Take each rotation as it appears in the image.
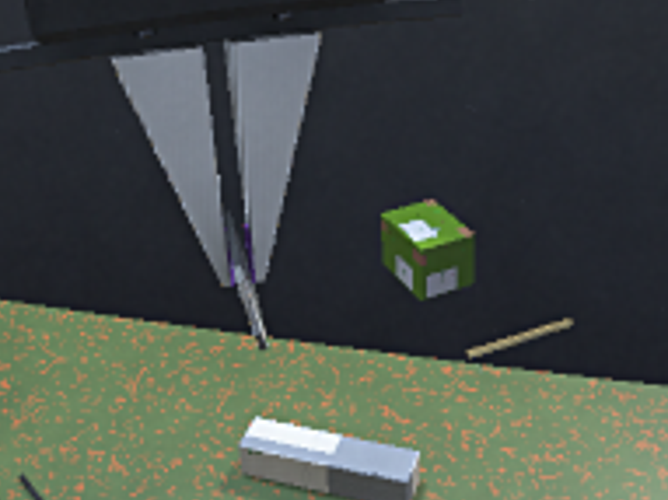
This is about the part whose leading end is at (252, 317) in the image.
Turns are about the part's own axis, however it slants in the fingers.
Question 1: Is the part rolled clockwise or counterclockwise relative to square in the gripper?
counterclockwise

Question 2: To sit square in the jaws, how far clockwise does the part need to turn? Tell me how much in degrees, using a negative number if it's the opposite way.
10
